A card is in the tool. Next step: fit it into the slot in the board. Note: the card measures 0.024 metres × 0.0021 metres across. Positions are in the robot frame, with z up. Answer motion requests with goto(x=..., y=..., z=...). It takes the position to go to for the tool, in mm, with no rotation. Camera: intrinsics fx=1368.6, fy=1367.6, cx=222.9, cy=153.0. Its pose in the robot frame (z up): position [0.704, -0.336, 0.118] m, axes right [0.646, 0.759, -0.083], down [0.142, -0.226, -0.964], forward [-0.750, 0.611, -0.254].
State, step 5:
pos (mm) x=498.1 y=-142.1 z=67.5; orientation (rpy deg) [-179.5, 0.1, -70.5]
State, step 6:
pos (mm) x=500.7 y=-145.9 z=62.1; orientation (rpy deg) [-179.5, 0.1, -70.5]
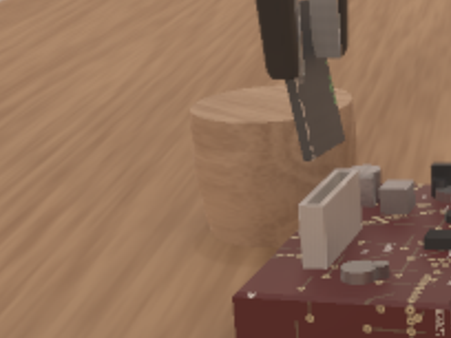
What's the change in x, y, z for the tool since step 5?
x=2.6 y=-3.8 z=-5.4
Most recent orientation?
[-179.5, 0.1, -70.5]
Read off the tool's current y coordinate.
-145.9 mm
